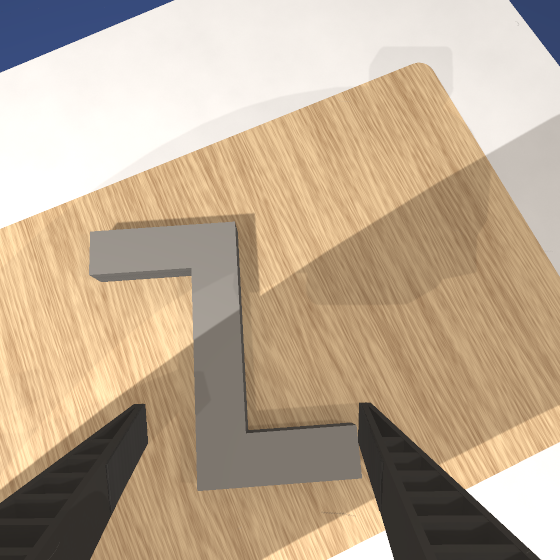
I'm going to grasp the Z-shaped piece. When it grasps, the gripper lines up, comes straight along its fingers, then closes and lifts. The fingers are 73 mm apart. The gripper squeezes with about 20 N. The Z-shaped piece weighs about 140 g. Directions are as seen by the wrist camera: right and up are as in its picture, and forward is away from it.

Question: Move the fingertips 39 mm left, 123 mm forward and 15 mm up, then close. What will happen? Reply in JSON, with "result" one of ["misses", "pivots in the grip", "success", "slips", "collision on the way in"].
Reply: {"result": "success"}
